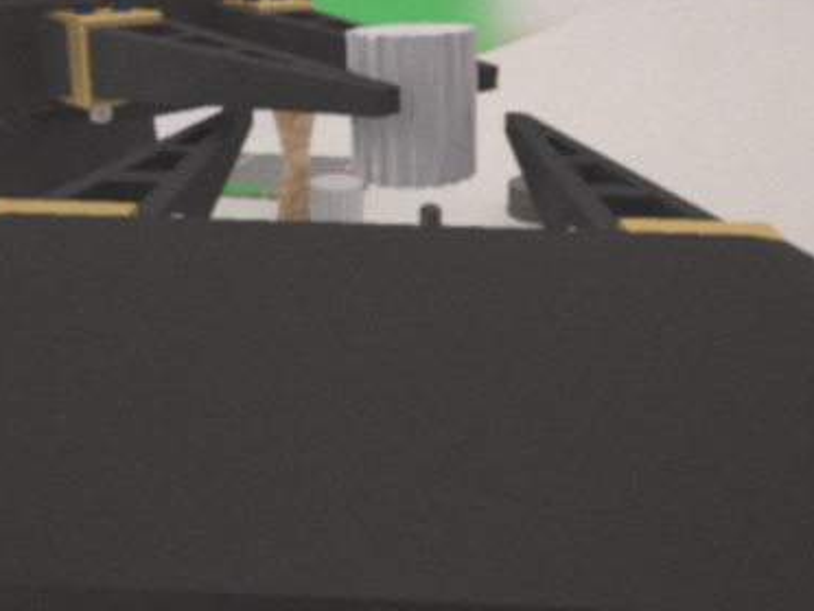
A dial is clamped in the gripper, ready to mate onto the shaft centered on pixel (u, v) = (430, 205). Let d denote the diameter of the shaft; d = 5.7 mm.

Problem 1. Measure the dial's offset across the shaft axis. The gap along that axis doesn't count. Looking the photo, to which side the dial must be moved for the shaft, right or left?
Right
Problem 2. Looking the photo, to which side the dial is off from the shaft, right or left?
Left
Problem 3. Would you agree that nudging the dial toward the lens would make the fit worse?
Yes
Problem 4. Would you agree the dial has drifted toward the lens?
Yes
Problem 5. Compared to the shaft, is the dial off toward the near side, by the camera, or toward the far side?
Toward the near side, 55.1 mm.
